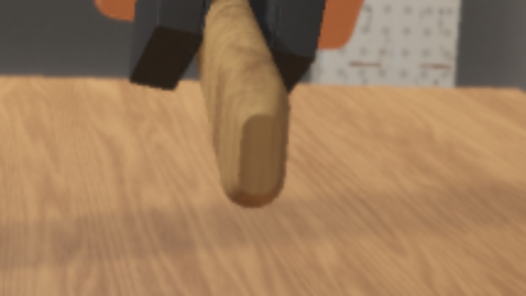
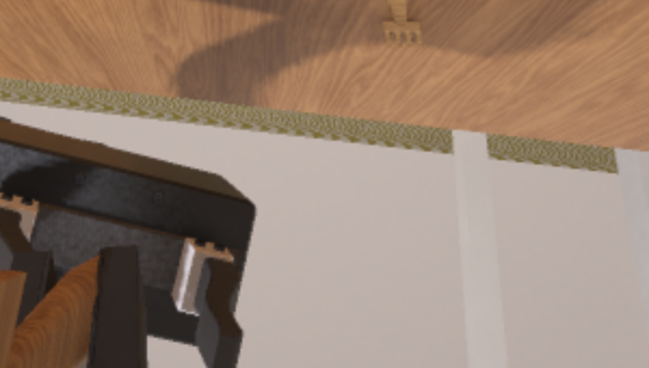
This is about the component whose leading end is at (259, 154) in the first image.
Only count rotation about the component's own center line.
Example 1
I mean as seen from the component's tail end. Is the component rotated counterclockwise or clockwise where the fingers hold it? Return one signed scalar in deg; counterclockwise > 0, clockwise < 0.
-10
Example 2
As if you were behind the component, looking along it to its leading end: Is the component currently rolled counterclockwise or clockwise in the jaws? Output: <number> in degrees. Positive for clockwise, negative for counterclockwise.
10
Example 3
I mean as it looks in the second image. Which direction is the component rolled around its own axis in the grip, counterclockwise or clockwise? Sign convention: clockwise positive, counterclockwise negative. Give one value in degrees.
10
